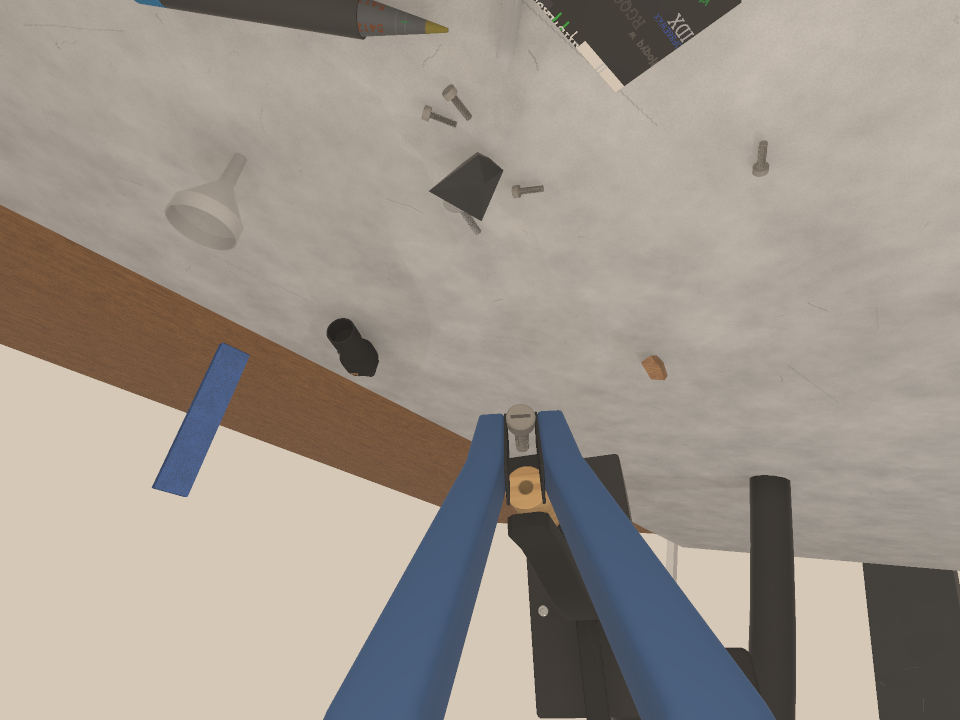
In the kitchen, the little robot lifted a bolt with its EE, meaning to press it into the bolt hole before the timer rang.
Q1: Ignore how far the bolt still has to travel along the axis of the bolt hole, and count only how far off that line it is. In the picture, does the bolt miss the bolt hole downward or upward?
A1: It misses upward in the picture.

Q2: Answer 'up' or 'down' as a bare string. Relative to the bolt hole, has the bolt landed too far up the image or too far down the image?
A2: up

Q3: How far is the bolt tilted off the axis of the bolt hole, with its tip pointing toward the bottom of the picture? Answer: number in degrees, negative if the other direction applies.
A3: 0

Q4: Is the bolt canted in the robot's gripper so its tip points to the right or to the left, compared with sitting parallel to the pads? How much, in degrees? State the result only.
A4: 0 degrees

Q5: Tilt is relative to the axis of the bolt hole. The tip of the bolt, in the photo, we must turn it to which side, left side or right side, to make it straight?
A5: right

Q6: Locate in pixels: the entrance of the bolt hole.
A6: (525, 486)

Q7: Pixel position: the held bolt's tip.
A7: (522, 446)

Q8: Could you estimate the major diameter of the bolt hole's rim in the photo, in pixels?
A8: 15 px

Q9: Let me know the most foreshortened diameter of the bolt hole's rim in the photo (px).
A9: 14 px

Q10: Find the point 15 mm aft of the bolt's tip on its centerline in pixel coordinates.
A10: (521, 422)

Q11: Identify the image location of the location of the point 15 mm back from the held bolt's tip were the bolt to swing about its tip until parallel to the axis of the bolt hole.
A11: (509, 424)

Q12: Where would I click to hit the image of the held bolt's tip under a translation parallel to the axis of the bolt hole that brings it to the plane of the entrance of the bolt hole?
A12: (535, 468)
